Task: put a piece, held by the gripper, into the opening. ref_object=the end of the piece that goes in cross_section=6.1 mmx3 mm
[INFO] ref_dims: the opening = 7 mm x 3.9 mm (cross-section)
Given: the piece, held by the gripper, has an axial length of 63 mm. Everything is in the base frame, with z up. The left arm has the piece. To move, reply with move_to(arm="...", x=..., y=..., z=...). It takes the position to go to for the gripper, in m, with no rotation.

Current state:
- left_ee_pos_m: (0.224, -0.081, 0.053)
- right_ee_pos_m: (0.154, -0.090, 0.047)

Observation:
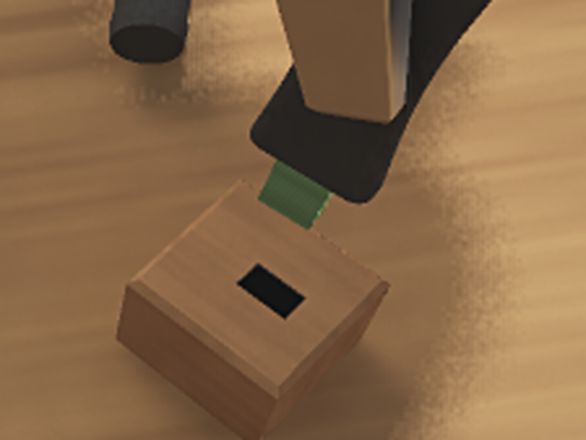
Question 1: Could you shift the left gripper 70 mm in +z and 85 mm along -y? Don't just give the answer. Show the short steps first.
Now at (0.224, -0.081, 0.053)
Move by (0.000, -0.085, 0.070)
x: 0.224 + 0.000 = 0.224
y: -0.081 - 0.085 = -0.166
z: 0.053 + 0.070 = 0.123
=> move_to(arm="left", x=0.224, y=-0.166, z=0.123)
